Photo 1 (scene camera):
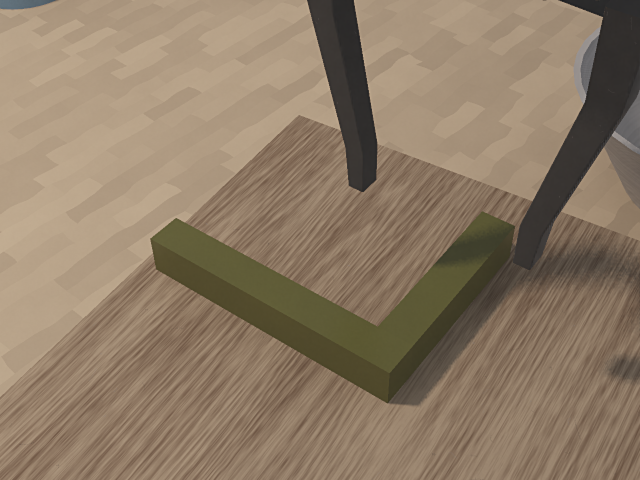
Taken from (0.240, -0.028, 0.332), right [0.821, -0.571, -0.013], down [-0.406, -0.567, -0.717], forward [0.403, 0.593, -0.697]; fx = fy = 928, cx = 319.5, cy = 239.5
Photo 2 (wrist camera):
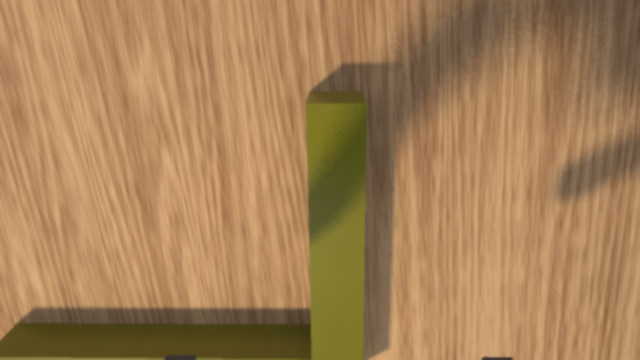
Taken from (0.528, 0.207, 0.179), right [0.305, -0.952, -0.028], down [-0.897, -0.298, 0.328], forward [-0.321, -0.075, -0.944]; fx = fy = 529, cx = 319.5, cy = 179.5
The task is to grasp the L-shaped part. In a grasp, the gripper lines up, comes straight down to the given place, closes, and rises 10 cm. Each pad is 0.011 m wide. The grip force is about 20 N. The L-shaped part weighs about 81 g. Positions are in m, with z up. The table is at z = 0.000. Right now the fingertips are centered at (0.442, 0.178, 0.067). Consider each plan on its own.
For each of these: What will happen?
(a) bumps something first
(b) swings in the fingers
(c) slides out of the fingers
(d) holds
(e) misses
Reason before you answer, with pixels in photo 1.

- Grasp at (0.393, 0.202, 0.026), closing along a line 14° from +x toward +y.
Open fingertips: (258, 348) and (366, 256)
Their height above the table: 0.026 m
Way in: clear.
Between the pads: nothing. They close 0.004 m short of it.
Answer: e

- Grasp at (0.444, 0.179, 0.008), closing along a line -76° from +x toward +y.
Open fingertips: (372, 271) and (499, 347)
Their height above the table: 0.008 m
Way in: clear.
The fingers overlap it by 0.013 m from their tips.
Width at the pads: 0.018 m
Once gripped, the pads press on it about 5° from head-on.
Weight: about 81 g
Center of mass: (344, 298), 0.041 m horizontally from the middle of where it's gripped
The pads can hold that.
Answer: d

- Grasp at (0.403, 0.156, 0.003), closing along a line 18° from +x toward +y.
Open fingertips: (346, 446) and (439, 338)
Their height above the table: 0.003 m
Way in: a finger hits the L-shaped part at (441, 296).
Answer: a
